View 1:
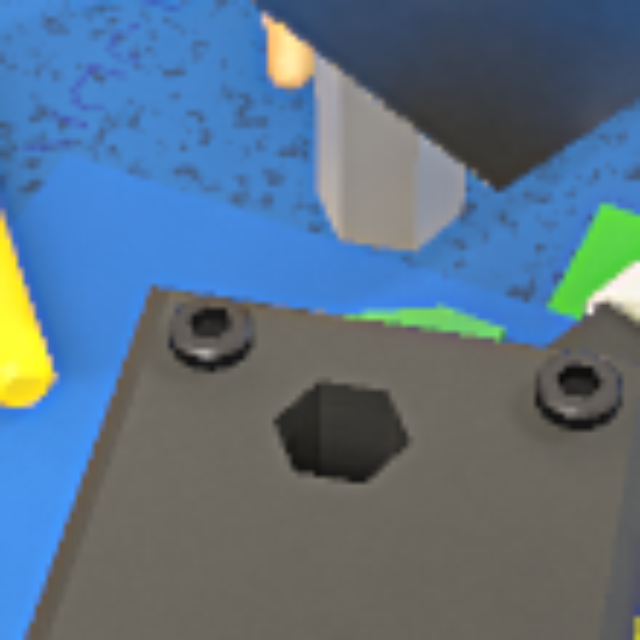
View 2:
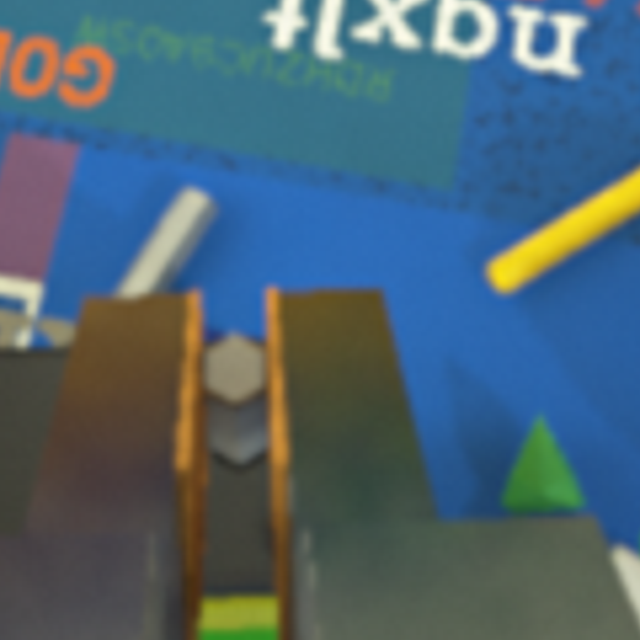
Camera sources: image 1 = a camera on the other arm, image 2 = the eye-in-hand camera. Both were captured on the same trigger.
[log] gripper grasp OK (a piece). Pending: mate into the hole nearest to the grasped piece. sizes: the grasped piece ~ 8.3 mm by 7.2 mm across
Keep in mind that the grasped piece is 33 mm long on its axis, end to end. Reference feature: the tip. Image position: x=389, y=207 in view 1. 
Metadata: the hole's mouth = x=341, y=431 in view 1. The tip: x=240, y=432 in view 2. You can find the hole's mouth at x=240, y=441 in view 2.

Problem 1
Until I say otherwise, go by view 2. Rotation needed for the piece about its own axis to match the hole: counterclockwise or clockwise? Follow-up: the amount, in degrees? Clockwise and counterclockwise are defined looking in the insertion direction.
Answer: 0°

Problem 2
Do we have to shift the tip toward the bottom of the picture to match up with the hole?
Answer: no

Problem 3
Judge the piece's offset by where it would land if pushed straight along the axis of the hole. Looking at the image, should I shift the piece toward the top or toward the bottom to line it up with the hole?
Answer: Shift it toward the top of the image.

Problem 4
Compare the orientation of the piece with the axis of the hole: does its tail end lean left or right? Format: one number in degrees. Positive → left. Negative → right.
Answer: 0
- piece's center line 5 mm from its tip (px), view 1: x=390, y=141
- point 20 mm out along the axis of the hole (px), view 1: x=342, y=197
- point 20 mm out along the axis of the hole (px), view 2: x=237, y=410
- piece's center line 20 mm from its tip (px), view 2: x=237, y=396
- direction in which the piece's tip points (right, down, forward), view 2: [-0.02, 0.40, 0.92]
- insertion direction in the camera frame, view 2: [-0.02, 0.40, 0.92]
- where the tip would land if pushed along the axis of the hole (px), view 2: x=242, y=460
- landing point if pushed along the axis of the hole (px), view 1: x=384, y=434
